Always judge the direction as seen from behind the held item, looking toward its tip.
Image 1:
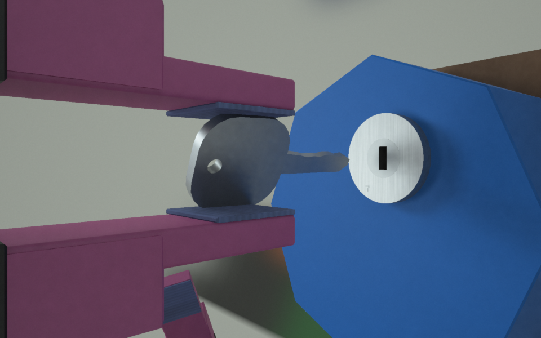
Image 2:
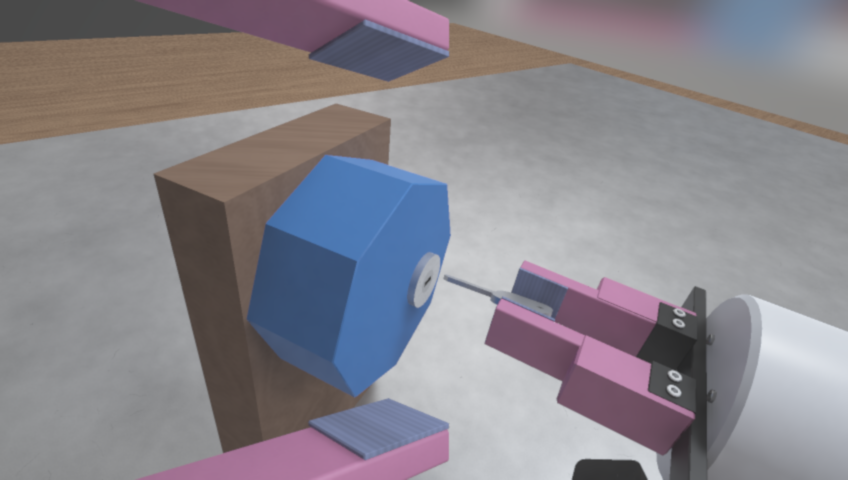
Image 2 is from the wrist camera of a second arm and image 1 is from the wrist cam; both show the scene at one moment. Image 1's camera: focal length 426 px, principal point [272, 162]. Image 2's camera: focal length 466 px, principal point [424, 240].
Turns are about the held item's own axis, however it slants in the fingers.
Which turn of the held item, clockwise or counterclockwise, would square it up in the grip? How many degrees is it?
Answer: counterclockwise, 29°
